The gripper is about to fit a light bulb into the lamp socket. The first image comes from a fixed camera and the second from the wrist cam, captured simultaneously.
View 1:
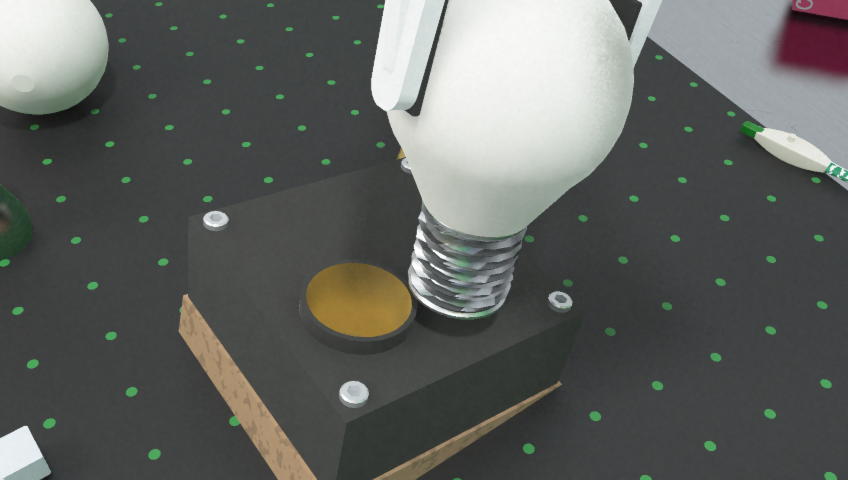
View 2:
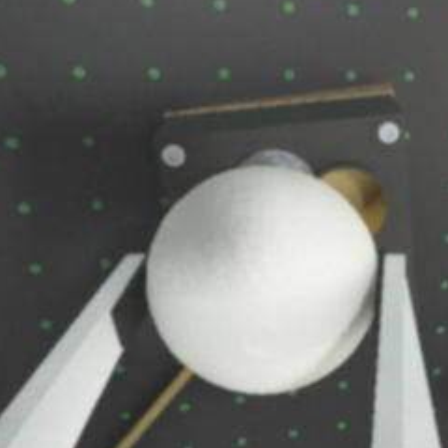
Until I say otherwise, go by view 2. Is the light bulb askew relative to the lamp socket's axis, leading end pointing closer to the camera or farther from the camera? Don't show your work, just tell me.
Closer

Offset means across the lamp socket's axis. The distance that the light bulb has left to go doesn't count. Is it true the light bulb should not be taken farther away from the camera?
No

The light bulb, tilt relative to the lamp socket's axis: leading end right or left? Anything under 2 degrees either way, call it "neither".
neither

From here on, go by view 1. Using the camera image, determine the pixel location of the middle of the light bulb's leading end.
(456, 287)

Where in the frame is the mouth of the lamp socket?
(359, 298)

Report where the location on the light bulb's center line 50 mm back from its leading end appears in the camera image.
(499, 113)

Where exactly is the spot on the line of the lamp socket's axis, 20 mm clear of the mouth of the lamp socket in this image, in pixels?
(370, 236)

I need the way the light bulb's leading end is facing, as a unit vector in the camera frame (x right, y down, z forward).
[-0.16, 0.79, 0.59]

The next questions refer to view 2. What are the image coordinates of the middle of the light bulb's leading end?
(275, 187)

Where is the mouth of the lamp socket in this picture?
(346, 208)

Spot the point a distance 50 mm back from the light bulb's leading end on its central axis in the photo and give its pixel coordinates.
(268, 264)

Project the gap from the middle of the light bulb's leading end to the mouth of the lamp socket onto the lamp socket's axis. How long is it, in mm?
4 mm

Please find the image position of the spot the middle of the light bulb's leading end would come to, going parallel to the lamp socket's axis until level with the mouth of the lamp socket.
(275, 182)

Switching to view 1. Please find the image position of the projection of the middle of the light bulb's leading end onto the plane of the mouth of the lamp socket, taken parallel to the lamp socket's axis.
(453, 300)

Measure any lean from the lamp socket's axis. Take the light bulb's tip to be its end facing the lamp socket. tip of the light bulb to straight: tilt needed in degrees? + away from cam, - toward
+2°
